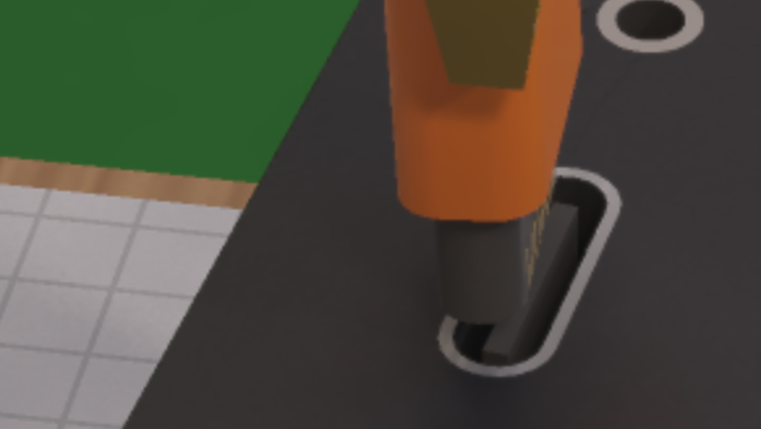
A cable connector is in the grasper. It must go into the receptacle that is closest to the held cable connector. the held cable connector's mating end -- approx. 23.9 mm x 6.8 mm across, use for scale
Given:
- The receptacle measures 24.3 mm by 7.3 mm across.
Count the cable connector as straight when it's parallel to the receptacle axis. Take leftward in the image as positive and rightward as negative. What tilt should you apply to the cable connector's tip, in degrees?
2°
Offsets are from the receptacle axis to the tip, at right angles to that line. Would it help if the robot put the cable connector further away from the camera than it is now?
No
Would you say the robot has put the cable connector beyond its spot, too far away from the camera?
Yes
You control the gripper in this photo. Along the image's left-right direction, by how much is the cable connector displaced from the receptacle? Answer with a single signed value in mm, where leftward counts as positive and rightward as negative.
+3 mm
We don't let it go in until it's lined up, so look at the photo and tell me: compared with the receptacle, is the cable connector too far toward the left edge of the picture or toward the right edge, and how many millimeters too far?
Toward the left edge, 3 mm
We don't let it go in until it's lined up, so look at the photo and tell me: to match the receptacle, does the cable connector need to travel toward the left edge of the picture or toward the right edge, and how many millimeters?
Toward the right edge, 3 mm
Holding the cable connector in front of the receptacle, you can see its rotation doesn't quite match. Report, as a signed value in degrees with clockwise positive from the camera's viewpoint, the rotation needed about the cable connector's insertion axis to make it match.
+9 degrees
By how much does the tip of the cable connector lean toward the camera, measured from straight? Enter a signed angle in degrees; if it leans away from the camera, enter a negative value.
5°
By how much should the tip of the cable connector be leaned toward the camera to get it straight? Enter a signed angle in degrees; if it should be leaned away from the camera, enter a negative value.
-5°
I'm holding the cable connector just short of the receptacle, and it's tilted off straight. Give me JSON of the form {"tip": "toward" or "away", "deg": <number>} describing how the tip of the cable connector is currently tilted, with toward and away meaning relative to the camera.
{"tip": "toward", "deg": 5}
